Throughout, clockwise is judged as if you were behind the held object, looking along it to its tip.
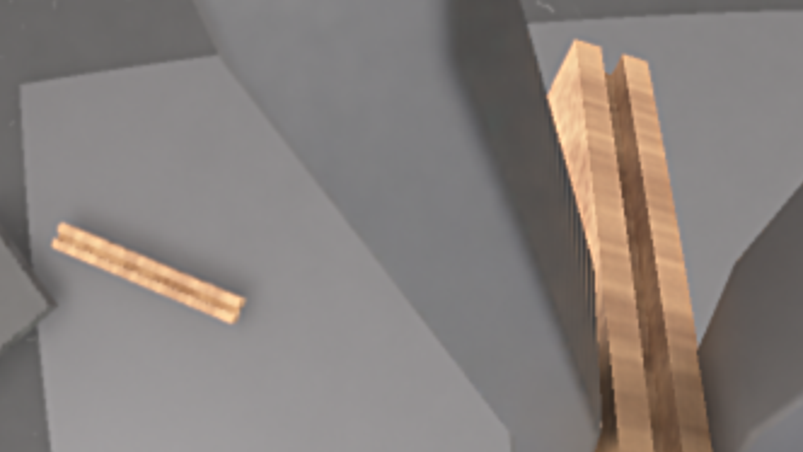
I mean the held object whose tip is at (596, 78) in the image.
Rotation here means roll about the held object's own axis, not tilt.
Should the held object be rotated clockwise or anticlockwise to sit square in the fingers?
anticlockwise
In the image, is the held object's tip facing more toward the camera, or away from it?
away
